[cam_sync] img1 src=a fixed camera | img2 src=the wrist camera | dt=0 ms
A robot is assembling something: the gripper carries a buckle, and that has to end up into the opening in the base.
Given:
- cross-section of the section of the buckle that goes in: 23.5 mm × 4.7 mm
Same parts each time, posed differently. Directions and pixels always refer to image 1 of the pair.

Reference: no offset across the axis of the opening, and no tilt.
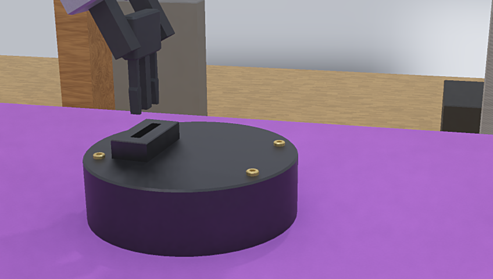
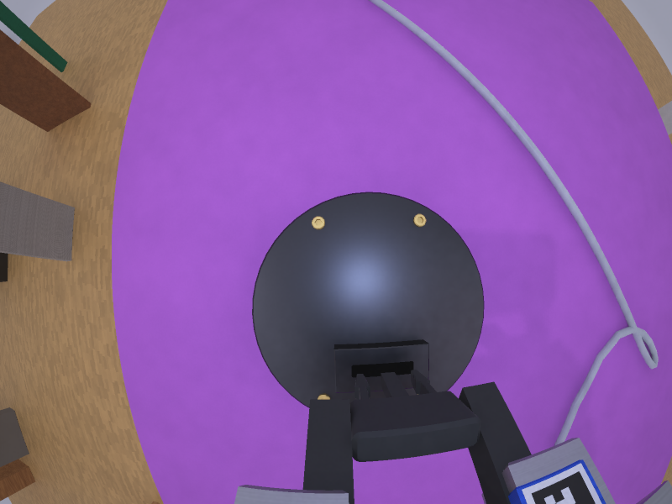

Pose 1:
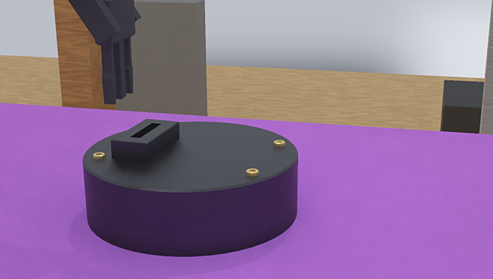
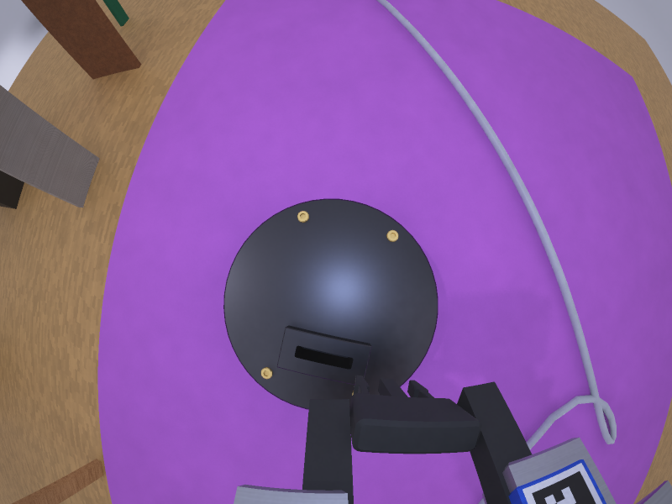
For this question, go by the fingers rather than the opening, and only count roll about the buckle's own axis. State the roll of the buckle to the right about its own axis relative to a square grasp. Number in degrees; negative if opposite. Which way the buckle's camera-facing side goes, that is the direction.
-10

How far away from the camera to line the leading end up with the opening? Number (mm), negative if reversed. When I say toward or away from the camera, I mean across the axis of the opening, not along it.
+19.7

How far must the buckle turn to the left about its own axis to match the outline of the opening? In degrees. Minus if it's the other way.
+4

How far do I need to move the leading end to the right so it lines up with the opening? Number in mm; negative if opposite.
+11.2
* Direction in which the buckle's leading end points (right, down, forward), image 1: [0.00, 0.95, 0.31]
